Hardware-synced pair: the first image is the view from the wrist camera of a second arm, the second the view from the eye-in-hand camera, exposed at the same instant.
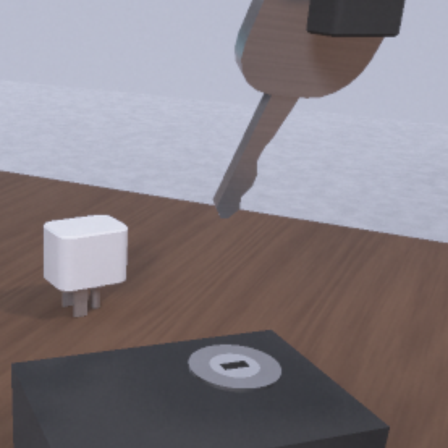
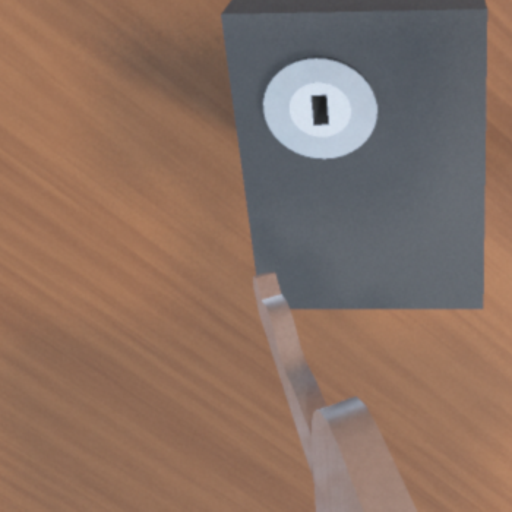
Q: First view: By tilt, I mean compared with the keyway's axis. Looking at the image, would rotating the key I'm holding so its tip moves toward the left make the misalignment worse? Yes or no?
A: Yes
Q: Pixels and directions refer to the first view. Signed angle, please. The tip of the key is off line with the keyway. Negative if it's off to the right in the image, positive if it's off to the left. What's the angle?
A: 18°
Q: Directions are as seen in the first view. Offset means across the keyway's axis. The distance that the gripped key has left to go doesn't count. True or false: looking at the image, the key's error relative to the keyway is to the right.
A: False
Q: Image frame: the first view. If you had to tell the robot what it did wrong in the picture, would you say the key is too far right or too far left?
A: I'd say it's too far left.
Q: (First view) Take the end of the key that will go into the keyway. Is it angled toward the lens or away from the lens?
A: Away from the lens
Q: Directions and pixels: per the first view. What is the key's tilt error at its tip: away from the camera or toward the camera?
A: The tip is off by 20° away from the camera.
